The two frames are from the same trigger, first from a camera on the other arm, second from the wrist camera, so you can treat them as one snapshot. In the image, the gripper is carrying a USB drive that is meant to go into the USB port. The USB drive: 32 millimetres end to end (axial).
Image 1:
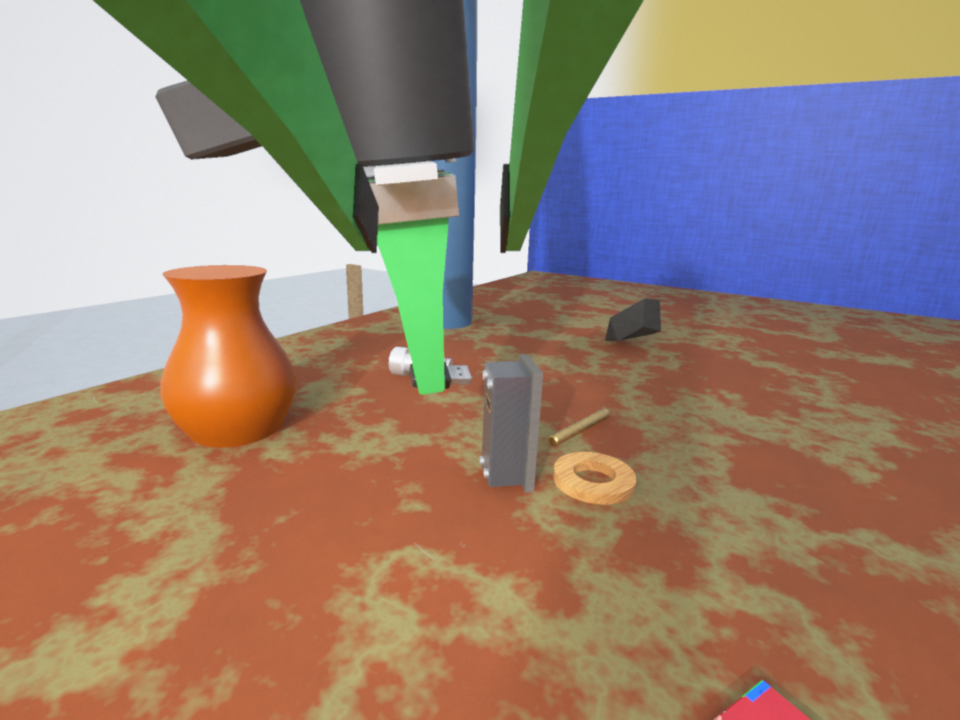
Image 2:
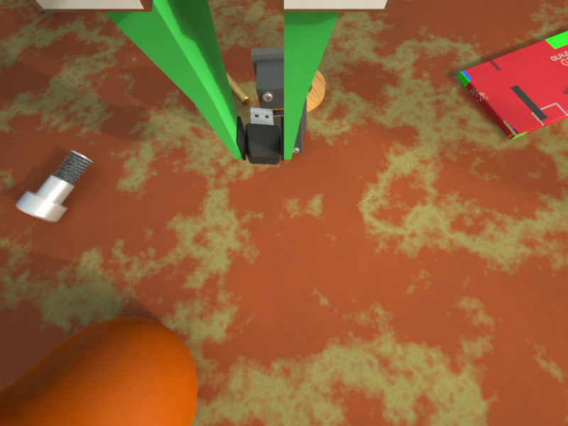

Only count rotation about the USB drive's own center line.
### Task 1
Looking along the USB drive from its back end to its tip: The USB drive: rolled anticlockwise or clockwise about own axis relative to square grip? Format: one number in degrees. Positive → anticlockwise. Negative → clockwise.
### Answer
-12.0
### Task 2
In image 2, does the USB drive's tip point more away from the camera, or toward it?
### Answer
Away
